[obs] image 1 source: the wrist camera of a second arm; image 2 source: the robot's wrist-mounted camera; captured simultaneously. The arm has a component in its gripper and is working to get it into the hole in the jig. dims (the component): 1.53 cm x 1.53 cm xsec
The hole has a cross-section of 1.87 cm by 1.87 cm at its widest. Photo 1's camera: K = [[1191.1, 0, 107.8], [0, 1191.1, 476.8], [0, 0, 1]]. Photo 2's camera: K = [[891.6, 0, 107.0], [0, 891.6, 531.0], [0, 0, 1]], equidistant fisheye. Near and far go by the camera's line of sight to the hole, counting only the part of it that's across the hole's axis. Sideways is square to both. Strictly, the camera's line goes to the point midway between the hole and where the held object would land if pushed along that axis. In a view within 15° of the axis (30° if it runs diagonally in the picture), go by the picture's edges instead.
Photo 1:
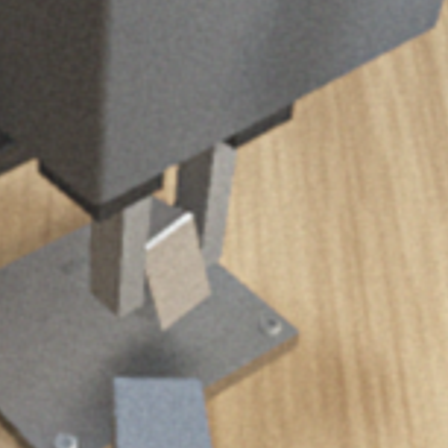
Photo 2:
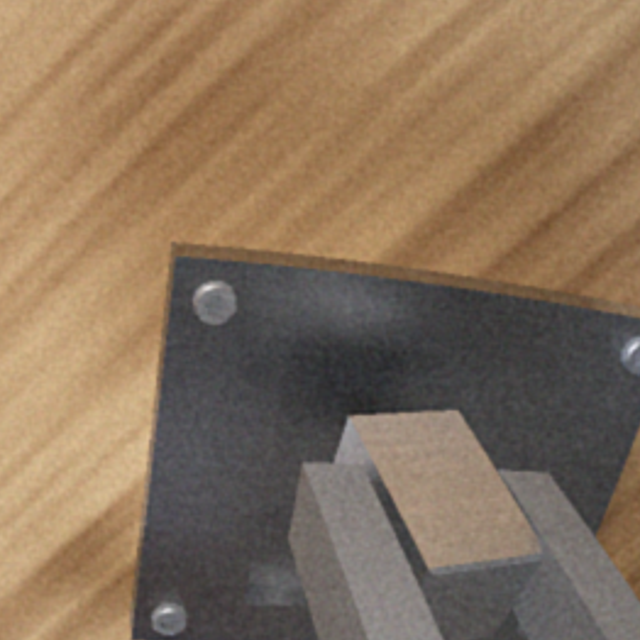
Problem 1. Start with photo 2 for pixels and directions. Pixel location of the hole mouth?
x=312, y=558
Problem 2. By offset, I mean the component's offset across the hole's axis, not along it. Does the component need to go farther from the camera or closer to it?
Farther from the camera, by 20 mm.
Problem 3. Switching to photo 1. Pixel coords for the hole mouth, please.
x=107, y=273
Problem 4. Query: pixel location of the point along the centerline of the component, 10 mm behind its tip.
x=157, y=269
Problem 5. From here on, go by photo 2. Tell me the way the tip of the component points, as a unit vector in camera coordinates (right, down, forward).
[-0.18, -0.74, 0.65]
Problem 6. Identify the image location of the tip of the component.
x=386, y=455
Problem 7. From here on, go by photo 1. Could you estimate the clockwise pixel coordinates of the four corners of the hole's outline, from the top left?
x=56, y=267, x=113, y=238, x=158, y=278, x=101, y=309
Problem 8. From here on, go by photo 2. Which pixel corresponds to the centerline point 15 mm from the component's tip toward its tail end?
x=434, y=544
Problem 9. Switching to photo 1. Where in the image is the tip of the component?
x=166, y=300
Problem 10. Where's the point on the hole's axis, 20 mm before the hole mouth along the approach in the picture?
x=110, y=212
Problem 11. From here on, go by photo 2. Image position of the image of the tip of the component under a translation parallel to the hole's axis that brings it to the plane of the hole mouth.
x=363, y=413
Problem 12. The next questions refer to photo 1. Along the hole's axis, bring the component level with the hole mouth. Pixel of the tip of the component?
x=162, y=333
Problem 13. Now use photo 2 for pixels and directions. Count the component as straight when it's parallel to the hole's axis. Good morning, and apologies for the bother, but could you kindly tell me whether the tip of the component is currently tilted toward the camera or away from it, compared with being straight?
Toward
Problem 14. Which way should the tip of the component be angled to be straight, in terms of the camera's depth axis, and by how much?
Away from the camera, 16°
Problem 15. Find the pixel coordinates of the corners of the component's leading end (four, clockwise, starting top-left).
x=350, y=416, x=450, y=410, x=417, y=490, x=323, y=499
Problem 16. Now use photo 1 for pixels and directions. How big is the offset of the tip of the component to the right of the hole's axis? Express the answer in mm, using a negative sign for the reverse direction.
15
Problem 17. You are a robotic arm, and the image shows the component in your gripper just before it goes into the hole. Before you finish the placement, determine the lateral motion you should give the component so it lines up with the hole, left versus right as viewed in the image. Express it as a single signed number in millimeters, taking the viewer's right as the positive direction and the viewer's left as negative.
-15 mm
